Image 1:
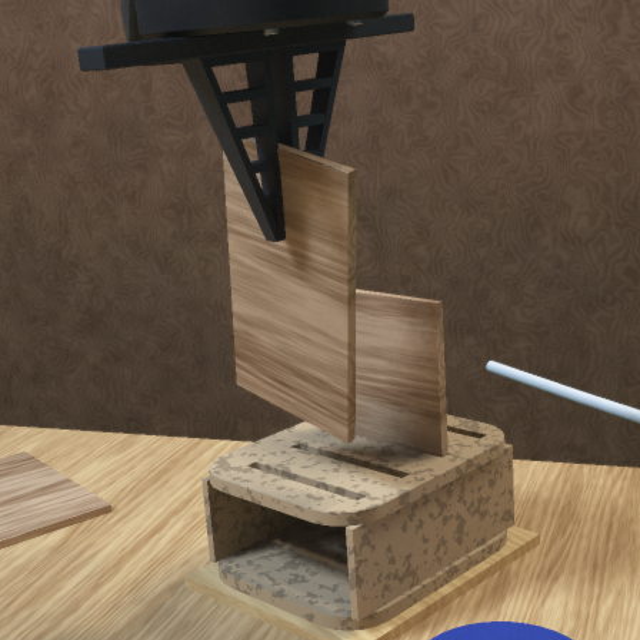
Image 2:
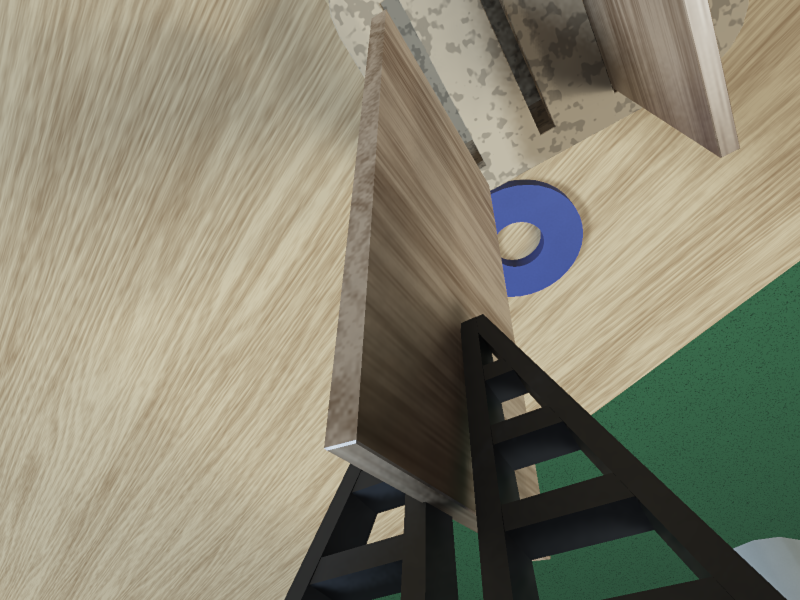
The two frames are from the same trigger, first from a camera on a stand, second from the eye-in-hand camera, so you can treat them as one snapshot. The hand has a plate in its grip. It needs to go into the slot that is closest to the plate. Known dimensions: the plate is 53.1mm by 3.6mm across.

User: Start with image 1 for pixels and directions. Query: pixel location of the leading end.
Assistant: [293, 411]

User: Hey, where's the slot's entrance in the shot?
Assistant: [304, 479]

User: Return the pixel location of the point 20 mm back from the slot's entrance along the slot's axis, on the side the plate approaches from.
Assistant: [299, 425]

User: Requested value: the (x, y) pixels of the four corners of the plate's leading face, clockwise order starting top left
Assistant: [236, 385], [244, 380], [355, 439], [347, 443]

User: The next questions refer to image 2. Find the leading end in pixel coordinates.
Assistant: [438, 113]

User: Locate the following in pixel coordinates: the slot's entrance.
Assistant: [437, 91]

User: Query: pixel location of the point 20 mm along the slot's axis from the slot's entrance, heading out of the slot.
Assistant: [442, 110]

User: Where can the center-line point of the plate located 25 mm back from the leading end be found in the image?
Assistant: [443, 176]

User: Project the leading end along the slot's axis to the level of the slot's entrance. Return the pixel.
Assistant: [432, 89]

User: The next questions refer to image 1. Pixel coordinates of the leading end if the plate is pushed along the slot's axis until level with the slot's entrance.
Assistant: [299, 479]

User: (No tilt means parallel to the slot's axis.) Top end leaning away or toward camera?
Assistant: toward

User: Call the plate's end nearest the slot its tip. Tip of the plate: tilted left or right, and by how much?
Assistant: Left by 2°

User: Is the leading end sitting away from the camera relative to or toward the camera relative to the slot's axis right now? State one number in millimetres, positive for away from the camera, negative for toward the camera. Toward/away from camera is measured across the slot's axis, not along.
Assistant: 0

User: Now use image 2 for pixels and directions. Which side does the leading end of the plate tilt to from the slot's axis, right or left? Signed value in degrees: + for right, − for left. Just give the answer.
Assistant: 1
